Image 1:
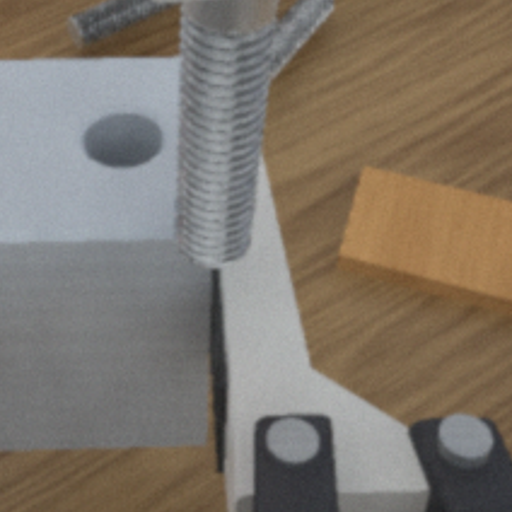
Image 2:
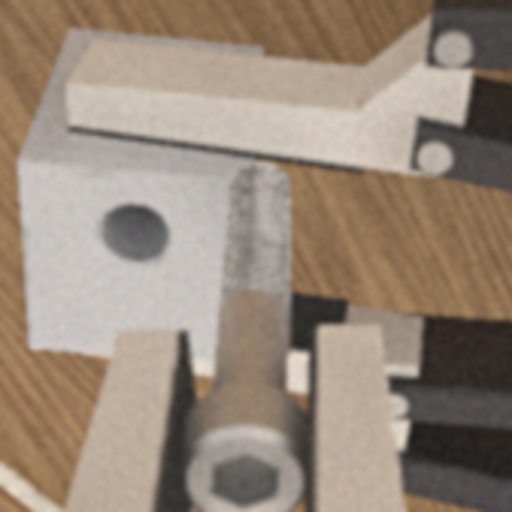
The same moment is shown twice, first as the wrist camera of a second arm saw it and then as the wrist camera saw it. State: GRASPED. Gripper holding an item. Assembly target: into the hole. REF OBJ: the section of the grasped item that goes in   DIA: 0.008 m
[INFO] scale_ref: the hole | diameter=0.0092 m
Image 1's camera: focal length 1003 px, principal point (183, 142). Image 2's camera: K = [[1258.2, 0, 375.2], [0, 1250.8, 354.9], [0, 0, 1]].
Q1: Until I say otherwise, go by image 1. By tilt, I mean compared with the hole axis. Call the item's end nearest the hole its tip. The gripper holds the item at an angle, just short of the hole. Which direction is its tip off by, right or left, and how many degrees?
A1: Left, 2 degrees
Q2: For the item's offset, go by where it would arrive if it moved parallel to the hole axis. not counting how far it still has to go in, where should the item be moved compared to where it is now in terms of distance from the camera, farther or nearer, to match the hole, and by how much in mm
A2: farther, 16.2 mm
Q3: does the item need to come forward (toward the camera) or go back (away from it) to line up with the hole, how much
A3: back, 16.2 mm
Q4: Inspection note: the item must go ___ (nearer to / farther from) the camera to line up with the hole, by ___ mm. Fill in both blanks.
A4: Farther from, 16.2 mm
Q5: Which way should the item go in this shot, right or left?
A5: It should go left.
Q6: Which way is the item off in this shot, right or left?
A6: It's off to the right.
